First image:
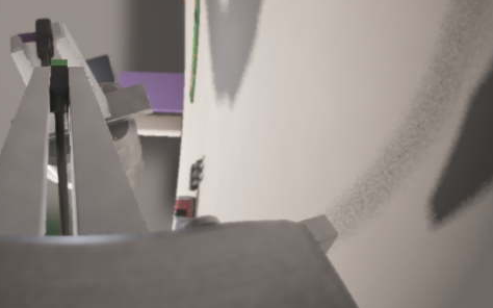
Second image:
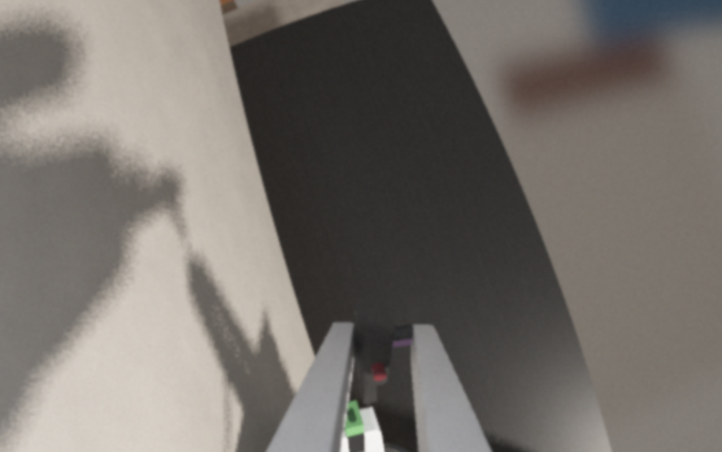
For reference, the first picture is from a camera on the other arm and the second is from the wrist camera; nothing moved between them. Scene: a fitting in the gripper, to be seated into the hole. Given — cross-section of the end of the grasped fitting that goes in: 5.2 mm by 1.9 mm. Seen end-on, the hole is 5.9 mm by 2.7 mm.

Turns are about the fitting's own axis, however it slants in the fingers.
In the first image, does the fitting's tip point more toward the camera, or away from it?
Toward
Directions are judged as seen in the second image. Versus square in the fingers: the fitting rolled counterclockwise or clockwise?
Counterclockwise
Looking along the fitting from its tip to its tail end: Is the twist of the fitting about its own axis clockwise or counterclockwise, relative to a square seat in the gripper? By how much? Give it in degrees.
Clockwise, 15°
